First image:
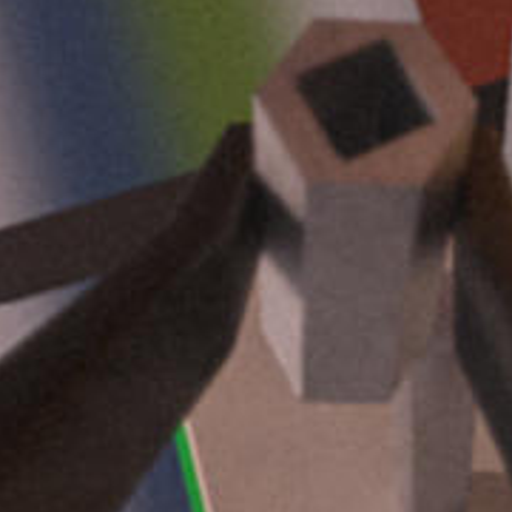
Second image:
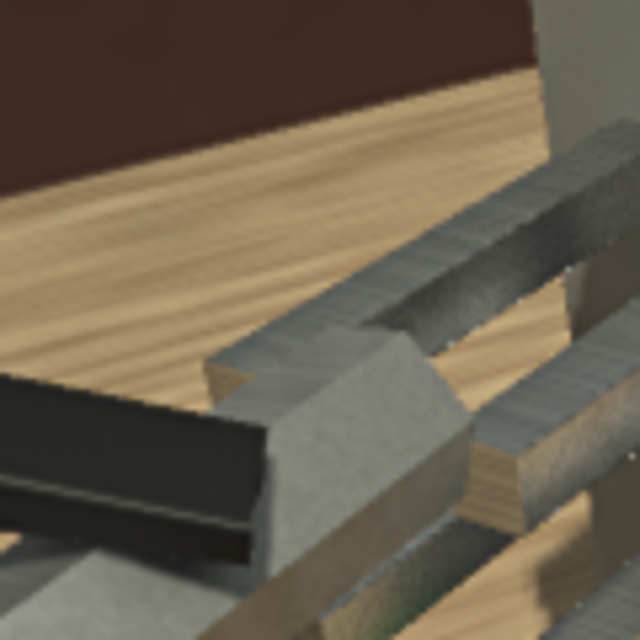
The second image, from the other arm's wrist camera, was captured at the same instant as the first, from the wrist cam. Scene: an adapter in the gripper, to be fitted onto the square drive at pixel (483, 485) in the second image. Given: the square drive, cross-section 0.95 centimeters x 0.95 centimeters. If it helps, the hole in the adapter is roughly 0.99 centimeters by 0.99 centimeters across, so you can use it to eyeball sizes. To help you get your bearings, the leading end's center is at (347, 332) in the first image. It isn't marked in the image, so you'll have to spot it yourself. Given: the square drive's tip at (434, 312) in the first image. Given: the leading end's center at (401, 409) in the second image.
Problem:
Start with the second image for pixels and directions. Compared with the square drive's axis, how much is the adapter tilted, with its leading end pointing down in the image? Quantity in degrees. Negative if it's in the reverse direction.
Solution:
-2
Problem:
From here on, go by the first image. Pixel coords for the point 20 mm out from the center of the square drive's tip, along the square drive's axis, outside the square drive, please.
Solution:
(436, 235)
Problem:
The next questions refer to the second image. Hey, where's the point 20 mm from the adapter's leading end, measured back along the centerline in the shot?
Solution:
(246, 526)
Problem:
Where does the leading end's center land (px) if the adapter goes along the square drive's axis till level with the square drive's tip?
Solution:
(451, 376)
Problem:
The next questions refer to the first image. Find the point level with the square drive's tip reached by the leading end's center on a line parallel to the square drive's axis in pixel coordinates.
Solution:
(349, 357)
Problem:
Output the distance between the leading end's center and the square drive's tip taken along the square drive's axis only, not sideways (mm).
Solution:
7
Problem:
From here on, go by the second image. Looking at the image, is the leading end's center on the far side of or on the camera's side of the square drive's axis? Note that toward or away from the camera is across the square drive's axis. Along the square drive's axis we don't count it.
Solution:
camera's side
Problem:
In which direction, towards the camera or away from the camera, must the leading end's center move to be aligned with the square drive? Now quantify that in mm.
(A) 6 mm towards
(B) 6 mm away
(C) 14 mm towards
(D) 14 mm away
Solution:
B
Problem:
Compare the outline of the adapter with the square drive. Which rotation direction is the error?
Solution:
Counterclockwise
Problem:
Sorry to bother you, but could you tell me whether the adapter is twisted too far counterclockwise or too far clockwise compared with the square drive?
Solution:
Counterclockwise
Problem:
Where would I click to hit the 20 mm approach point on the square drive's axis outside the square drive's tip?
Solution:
(343, 588)
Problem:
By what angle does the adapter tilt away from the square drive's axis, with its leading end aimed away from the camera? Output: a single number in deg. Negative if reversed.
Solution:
-3
